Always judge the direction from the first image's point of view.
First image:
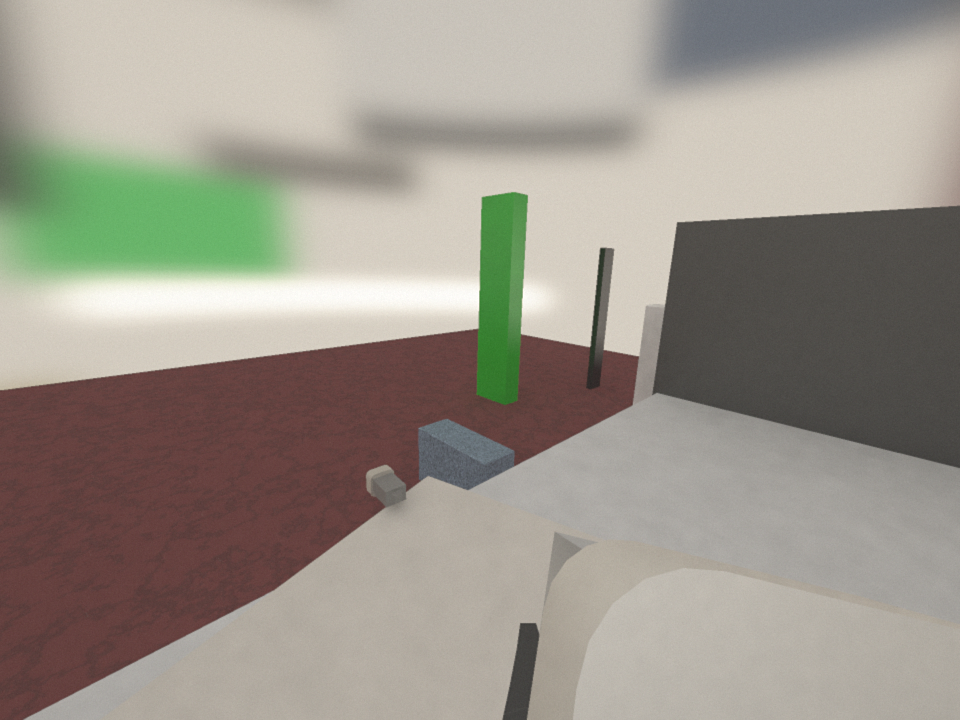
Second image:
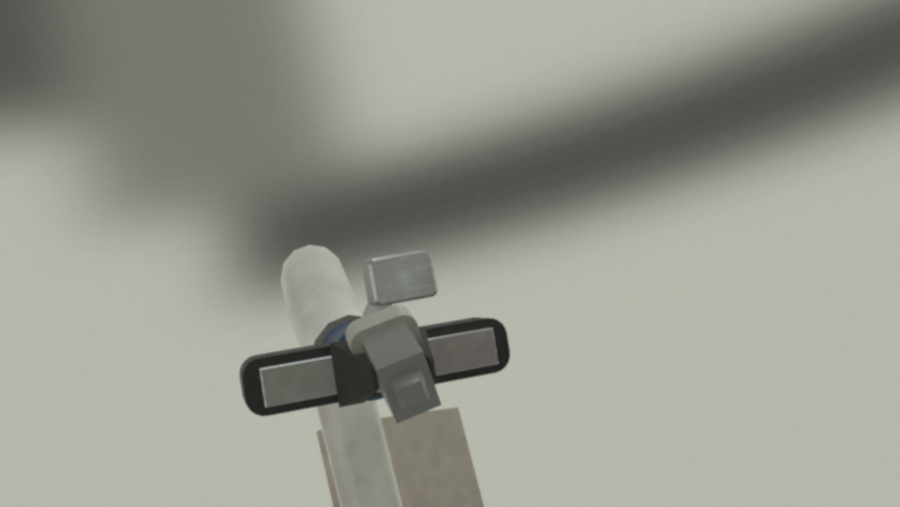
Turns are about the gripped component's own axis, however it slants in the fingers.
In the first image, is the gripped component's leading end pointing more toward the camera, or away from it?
Away

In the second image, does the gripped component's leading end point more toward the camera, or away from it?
Toward

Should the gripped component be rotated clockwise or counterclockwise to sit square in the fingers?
Counterclockwise
